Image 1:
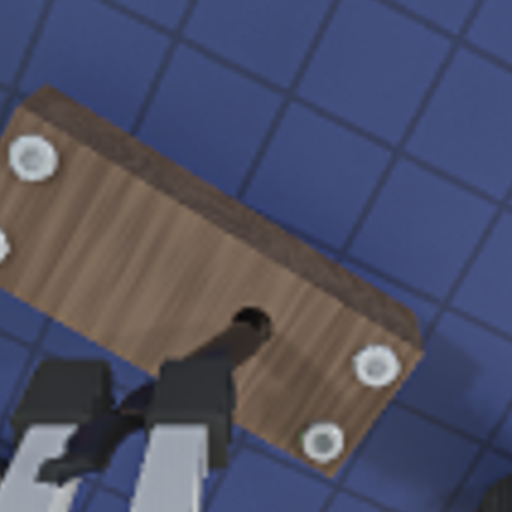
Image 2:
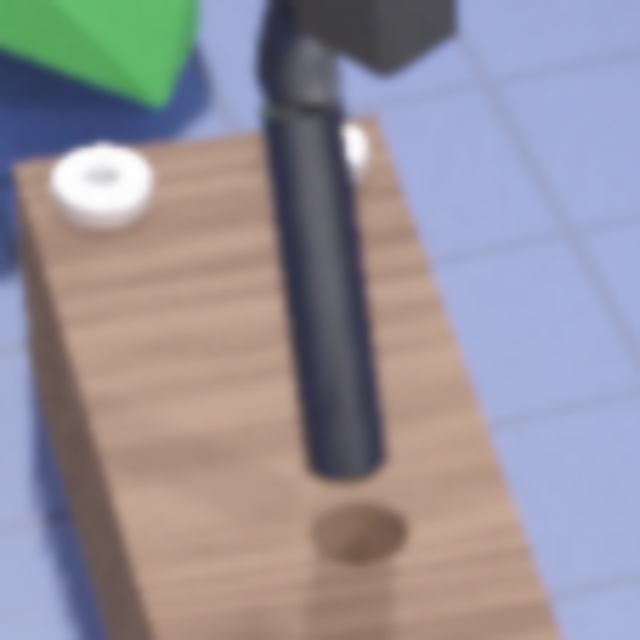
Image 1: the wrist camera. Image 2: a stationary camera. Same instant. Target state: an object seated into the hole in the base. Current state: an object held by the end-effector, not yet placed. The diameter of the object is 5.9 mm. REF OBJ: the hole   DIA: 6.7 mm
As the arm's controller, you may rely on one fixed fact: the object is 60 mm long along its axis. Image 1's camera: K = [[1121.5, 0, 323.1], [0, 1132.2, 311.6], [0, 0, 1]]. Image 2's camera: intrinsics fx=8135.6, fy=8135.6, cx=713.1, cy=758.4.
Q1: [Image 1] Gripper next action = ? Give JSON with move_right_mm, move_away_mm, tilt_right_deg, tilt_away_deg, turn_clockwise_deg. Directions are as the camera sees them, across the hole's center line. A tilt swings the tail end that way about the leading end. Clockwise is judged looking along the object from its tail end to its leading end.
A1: {"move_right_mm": 0.9, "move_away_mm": -0.2, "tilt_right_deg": 17, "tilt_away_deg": 5, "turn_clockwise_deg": 0}
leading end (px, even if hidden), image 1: [243, 339]
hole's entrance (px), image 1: [251, 327]
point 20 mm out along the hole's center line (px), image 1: [242, 381]
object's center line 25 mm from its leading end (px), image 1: [180, 385]
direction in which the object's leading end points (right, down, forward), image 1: [0.27, -0.22, 0.94]
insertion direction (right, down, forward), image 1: [0.00, -0.37, 0.93]
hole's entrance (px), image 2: [358, 532]
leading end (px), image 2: [347, 471]
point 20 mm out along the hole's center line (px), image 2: [351, 300]
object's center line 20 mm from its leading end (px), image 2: [313, 197]
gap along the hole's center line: 5 mm
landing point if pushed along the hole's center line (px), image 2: [349, 527]
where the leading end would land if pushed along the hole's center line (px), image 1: [245, 327]
